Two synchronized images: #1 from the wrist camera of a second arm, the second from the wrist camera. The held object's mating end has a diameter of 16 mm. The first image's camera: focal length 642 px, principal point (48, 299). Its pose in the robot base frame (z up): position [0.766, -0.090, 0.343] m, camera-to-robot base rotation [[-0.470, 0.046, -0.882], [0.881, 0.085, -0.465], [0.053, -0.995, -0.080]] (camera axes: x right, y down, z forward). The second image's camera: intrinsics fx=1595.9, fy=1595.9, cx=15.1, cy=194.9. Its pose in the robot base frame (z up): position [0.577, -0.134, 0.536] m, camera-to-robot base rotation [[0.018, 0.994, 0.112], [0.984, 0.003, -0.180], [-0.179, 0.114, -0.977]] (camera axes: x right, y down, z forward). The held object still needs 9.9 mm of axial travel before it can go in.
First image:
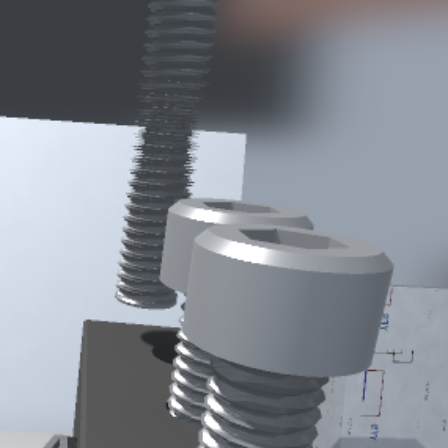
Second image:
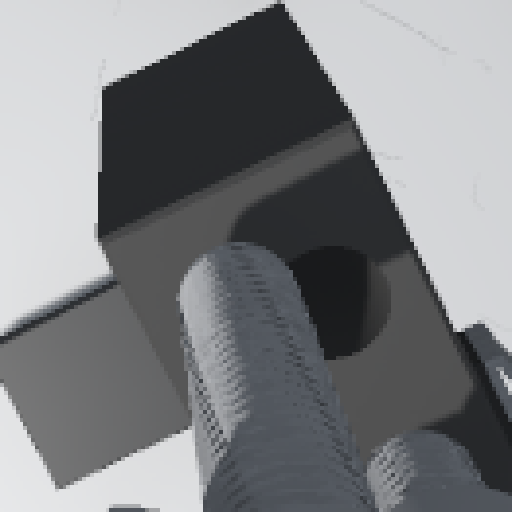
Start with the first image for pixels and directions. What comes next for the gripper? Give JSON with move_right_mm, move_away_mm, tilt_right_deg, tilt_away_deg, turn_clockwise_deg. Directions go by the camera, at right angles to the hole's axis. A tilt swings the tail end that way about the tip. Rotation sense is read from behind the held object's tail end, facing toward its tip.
{"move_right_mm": 11.4, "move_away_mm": -8.1, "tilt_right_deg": -1, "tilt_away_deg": 0, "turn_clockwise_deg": 0}
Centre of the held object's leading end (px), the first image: (145, 300)
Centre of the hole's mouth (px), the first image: (186, 355)
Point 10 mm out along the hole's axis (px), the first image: (191, 315)
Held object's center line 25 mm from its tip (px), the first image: (158, 200)
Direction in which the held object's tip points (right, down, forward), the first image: [-0.08, 0.96, 0.27]
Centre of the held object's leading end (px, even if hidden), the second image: (237, 298)
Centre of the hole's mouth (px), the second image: (330, 303)
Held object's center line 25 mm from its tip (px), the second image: (255, 370)
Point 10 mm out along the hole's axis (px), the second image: (340, 329)
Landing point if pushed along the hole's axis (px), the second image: (232, 273)
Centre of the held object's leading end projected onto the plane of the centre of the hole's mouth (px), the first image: (140, 337)
